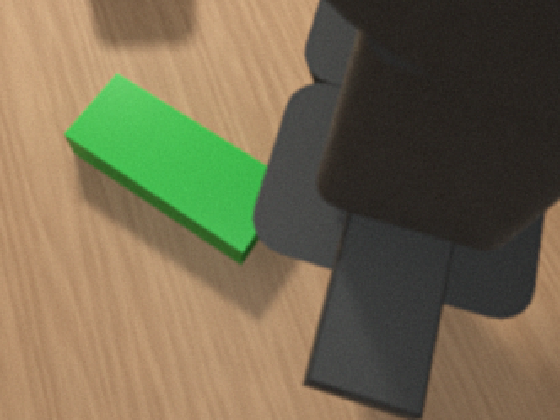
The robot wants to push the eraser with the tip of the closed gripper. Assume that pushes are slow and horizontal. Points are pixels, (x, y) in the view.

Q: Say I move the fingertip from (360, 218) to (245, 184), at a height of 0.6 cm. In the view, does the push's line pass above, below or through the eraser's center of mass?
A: Through it

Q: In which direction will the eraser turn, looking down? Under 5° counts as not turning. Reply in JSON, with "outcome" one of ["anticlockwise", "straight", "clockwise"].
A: {"outcome": "straight"}
